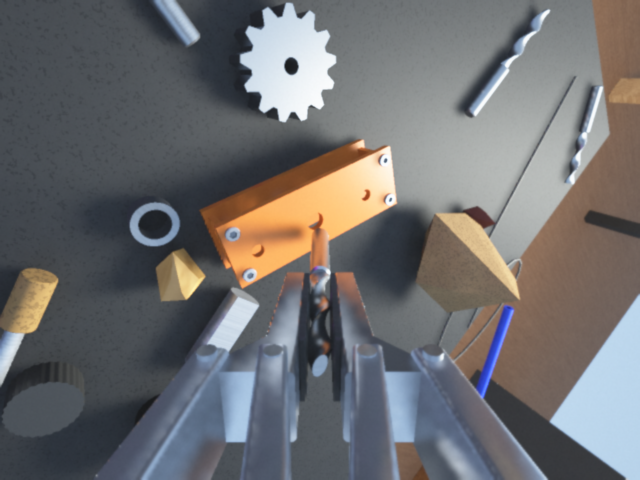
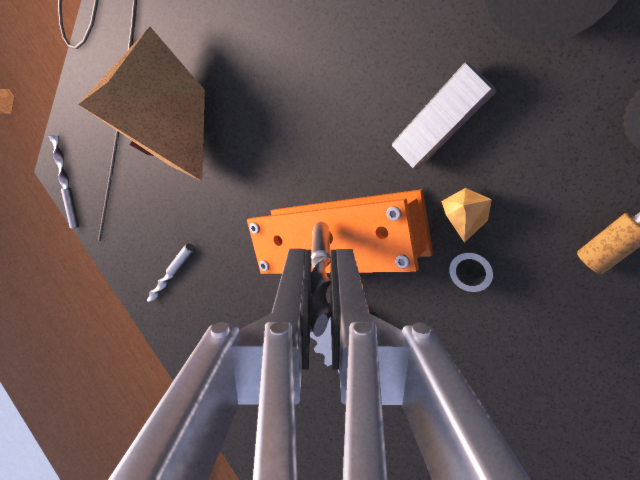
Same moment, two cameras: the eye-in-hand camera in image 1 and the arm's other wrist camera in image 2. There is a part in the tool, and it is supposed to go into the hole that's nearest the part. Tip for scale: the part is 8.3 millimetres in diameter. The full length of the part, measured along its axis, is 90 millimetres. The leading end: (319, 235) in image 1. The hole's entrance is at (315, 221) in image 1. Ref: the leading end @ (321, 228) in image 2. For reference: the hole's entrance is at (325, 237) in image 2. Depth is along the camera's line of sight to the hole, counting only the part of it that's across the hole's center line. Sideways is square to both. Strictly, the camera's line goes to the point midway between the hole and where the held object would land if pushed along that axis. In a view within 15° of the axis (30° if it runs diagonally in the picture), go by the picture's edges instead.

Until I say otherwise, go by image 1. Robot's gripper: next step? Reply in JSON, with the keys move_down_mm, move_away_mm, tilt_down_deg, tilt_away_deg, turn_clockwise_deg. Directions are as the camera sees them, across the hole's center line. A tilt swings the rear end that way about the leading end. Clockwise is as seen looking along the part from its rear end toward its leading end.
{"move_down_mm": -4.6, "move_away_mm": -3.7, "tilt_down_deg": -19, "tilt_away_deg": 26, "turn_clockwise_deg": 0}
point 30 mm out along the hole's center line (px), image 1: (350, 243)
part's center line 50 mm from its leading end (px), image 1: (319, 288)
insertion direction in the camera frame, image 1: [-0.53, -0.36, 0.77]
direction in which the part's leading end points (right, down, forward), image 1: [0.00, -0.42, 0.91]
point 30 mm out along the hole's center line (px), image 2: (291, 255)
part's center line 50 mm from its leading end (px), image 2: (320, 269)
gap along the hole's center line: 4.4 mm
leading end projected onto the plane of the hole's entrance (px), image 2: (325, 226)
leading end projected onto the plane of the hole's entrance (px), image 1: (315, 232)
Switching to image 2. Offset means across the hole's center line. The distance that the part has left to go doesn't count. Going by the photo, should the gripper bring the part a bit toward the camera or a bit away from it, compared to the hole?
A bit away from the camera, 3.3 mm.
